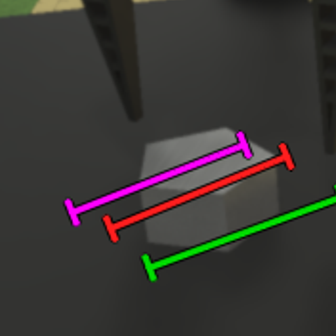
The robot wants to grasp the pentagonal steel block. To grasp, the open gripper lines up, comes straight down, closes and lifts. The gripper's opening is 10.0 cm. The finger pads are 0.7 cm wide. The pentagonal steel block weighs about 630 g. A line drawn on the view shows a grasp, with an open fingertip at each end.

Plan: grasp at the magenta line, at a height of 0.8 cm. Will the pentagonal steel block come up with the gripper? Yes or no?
No
